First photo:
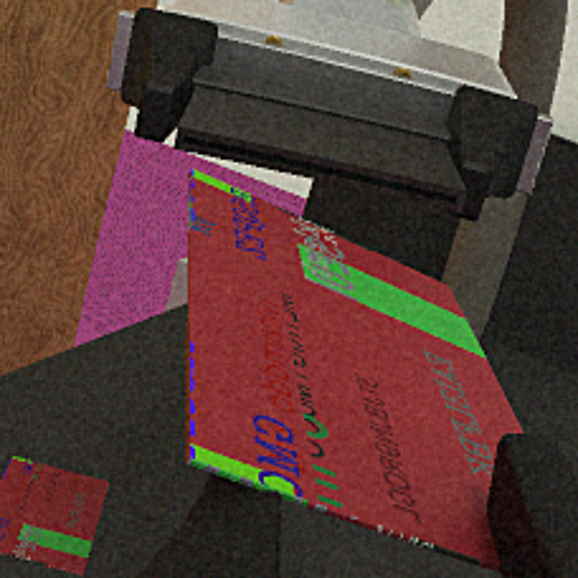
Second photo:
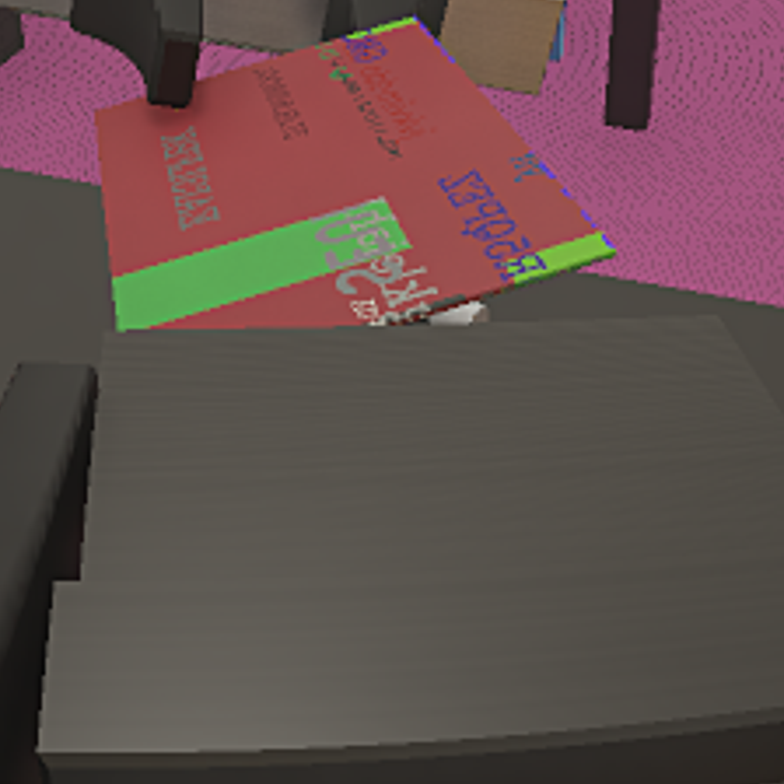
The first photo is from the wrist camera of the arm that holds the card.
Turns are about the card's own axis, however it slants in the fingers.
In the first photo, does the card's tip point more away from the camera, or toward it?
away
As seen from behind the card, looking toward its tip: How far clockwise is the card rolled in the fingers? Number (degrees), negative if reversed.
25
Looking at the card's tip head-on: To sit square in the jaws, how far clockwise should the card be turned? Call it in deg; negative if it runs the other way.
25
